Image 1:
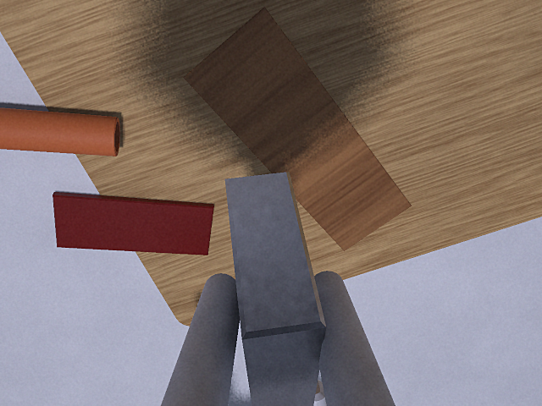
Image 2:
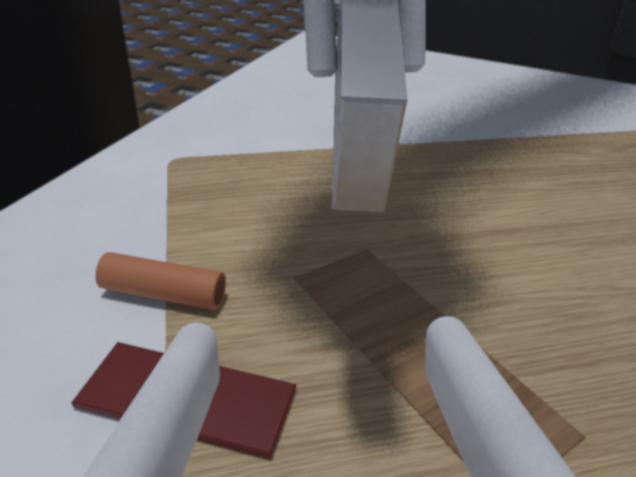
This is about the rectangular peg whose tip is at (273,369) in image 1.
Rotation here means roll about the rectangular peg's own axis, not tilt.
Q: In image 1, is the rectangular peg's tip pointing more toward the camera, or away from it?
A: away
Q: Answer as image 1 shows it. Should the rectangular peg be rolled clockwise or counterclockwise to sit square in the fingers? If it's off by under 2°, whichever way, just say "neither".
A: clockwise
